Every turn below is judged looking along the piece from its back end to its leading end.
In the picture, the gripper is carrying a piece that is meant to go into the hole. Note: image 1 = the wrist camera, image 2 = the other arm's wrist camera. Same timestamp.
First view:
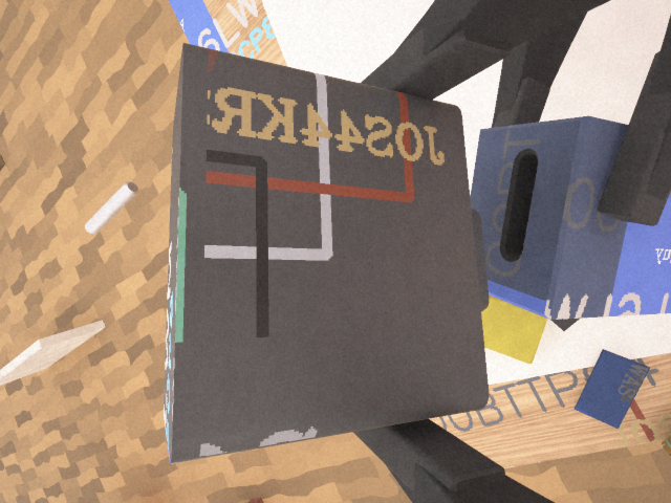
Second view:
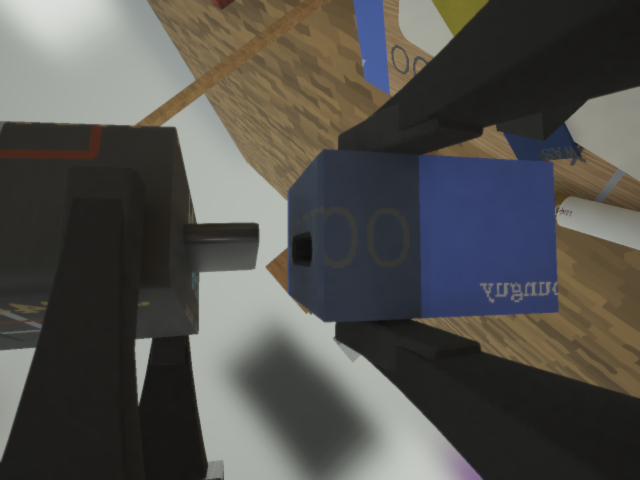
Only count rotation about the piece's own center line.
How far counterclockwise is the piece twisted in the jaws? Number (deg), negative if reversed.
+9
